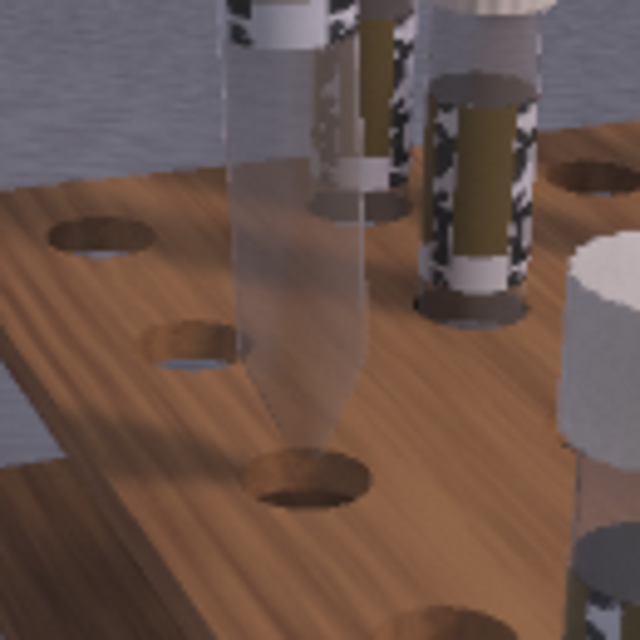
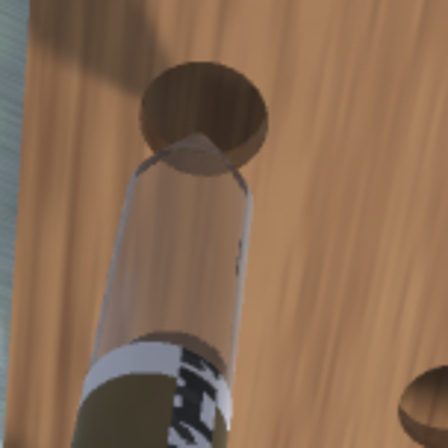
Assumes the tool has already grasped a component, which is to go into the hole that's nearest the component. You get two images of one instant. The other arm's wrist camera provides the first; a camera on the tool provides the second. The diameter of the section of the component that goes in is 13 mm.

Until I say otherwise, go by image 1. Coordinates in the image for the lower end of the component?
(307, 452)
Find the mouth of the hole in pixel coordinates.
(305, 478)
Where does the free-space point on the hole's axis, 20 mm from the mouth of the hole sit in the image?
(308, 300)
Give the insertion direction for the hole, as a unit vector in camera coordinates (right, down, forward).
[-0.05, 0.89, 0.44]
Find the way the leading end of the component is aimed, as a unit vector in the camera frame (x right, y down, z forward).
[0.00, 0.88, 0.48]
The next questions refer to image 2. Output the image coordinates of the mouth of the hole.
(204, 120)
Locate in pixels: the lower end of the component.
(198, 147)
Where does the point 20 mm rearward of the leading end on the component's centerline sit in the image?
(182, 247)
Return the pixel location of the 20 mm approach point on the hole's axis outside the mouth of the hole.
(201, 216)
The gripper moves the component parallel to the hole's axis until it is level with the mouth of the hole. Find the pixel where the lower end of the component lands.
(199, 130)
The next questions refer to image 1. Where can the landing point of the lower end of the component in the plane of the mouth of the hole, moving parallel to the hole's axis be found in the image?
(306, 484)
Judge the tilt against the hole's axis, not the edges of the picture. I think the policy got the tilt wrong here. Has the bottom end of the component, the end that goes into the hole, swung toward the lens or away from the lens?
away
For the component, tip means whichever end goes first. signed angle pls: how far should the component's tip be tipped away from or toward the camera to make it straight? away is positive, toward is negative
-2°
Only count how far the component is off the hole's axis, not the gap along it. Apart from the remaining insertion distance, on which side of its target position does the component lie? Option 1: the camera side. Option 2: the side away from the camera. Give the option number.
1
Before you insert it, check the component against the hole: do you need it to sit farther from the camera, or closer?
Farther
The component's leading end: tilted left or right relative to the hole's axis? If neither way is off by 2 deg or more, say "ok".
right
